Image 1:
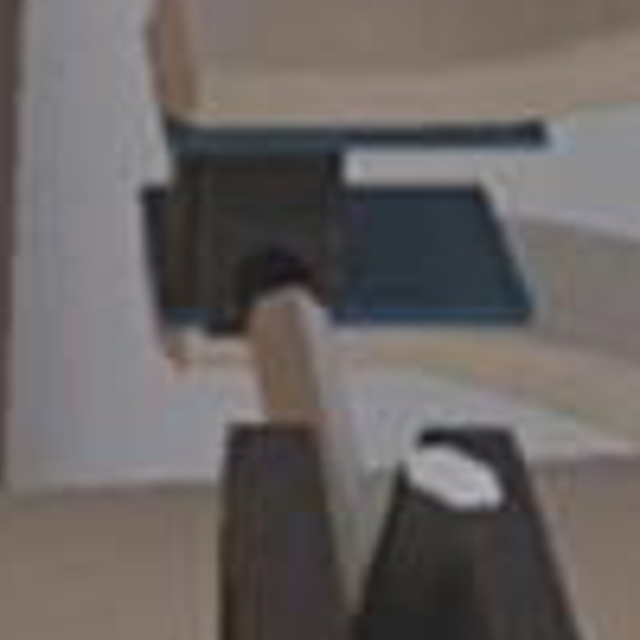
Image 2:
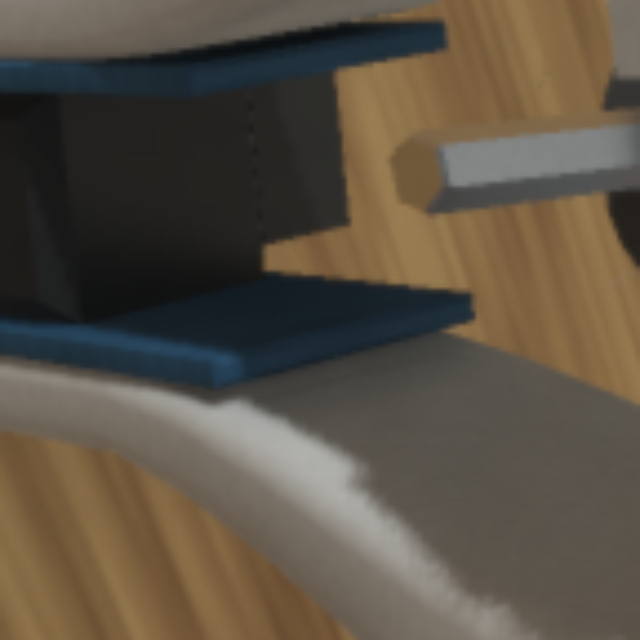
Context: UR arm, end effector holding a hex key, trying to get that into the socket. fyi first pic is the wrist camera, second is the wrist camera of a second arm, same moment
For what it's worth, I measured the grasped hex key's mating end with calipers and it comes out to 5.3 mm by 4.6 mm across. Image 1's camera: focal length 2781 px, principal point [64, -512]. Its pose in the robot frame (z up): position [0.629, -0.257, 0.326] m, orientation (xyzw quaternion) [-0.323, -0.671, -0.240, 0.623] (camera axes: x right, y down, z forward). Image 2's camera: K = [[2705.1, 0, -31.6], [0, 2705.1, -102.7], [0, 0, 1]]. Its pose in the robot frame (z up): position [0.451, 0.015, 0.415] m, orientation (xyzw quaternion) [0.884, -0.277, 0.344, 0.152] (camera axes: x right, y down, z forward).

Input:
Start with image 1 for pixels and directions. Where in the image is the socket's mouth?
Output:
[272, 283]
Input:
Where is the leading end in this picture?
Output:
[286, 321]
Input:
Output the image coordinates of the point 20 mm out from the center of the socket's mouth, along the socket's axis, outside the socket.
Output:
[300, 459]
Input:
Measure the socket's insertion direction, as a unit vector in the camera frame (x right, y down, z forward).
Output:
[-0.01, -0.28, 0.96]
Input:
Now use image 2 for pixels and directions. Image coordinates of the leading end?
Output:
[416, 173]
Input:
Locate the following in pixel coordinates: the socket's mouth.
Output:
[293, 139]
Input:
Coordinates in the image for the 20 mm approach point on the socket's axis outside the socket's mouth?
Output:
[515, 93]
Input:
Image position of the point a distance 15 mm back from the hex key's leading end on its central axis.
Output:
[576, 154]
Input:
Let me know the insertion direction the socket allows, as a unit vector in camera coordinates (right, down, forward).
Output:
[-0.78, 0.09, -0.61]
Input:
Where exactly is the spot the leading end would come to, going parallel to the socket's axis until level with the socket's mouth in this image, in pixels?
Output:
[297, 201]
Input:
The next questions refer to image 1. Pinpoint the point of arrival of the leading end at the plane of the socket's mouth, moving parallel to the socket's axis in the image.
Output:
[272, 236]
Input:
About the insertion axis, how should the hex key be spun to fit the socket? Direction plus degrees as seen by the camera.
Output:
CCW 13°
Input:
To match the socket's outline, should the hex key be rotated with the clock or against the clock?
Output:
against
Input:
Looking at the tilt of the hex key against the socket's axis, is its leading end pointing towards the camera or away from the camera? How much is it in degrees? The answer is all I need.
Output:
4° away
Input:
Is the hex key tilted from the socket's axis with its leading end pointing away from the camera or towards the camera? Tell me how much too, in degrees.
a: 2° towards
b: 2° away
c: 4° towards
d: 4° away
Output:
d
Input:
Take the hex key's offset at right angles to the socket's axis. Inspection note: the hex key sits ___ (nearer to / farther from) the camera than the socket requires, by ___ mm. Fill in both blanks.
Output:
Nearer to, 4 mm
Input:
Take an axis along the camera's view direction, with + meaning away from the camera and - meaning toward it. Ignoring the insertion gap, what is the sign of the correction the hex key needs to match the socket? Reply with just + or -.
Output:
+
